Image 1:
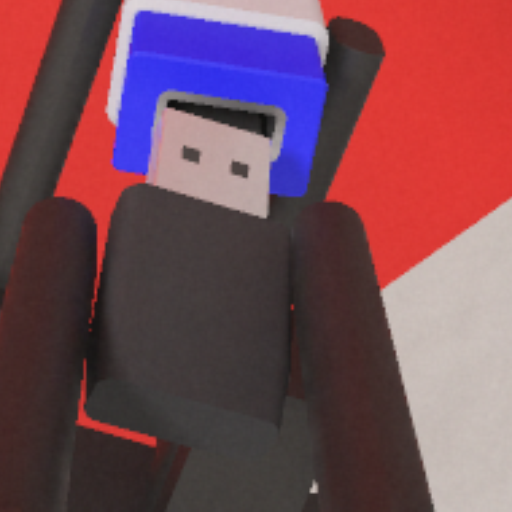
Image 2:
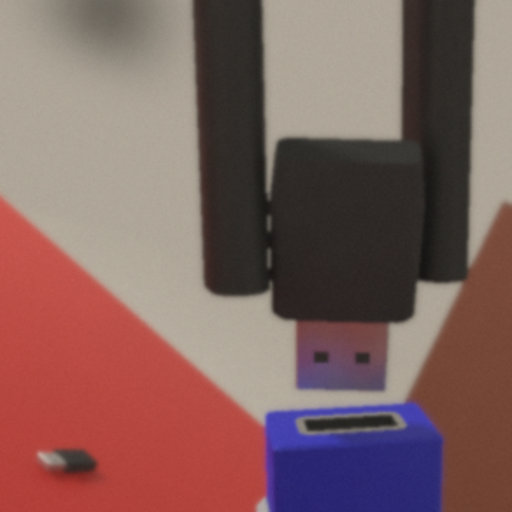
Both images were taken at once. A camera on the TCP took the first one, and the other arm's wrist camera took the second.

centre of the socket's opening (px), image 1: (219,126)
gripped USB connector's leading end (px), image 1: (212,135)
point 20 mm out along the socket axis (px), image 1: (222,217)
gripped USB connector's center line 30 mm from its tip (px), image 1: (185,386)
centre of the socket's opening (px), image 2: (350,423)
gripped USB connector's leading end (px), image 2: (341,381)
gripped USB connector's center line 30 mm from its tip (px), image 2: (347,177)
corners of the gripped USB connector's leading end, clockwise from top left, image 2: (297,370), (385,372), (386,393), (295,391)
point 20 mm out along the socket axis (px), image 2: (350,276)
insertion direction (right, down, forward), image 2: [0.00, 0.98, 0.22]
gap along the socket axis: 5 mm
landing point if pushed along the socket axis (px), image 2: (341,419)
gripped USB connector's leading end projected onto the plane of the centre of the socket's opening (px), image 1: (212,113)

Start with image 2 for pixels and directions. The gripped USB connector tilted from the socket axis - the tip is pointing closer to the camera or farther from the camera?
farther

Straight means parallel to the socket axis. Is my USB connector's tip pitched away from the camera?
Yes.

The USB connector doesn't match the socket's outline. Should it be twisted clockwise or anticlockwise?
anticlockwise

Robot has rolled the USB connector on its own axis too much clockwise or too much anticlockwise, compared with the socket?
clockwise

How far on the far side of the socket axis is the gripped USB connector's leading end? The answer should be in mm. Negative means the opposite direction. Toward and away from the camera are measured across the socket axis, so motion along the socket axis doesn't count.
1

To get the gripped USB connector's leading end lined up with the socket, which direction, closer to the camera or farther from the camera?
closer

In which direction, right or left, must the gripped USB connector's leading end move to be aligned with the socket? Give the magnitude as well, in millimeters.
right, 1 mm

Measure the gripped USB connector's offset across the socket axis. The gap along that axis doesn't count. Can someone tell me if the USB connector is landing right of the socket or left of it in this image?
It's landing left of it.

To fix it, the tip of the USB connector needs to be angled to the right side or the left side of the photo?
It needs to be angled to the right side.

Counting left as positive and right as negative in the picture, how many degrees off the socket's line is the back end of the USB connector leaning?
-1.7°

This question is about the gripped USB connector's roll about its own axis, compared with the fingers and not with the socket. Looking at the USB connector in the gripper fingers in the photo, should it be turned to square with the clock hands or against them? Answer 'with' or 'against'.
against

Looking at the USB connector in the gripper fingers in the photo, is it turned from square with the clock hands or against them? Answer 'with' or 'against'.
with

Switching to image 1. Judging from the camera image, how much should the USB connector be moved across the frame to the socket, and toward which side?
1 mm toward the right

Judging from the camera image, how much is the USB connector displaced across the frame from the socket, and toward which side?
1 mm toward the left
